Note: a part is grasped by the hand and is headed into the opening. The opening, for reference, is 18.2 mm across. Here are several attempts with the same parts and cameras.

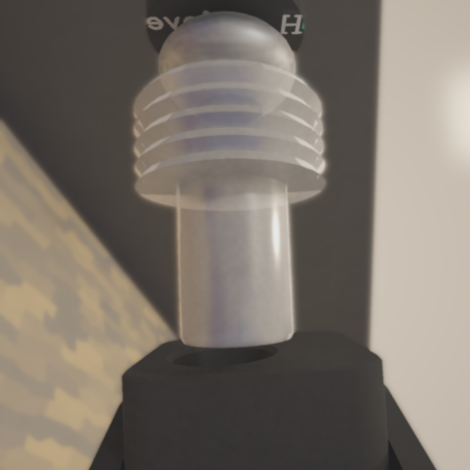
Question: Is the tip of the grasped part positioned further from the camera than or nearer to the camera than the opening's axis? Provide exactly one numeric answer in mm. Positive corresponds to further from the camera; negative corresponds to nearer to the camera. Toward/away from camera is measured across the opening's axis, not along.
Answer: -14.9
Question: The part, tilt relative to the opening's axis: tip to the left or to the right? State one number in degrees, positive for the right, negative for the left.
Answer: -1
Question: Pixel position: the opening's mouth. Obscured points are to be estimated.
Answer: (223, 352)
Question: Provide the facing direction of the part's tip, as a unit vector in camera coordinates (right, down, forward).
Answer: [0.04, 1.00, -0.07]

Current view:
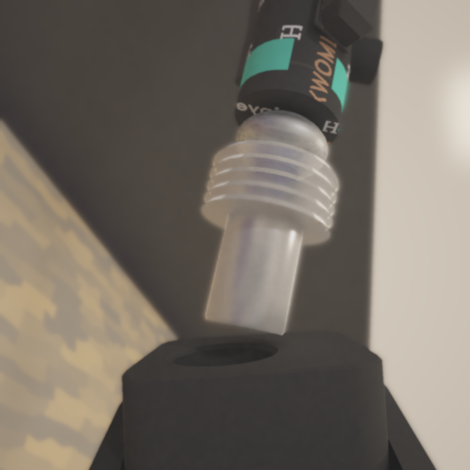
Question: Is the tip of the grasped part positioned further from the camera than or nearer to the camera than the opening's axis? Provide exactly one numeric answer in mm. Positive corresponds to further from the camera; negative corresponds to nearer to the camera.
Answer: 4.9
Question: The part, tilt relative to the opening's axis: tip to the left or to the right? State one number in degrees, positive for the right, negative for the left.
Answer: -15
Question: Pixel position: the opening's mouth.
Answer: (223, 352)
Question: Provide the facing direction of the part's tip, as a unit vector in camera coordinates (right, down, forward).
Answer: [-0.20, 0.96, -0.20]
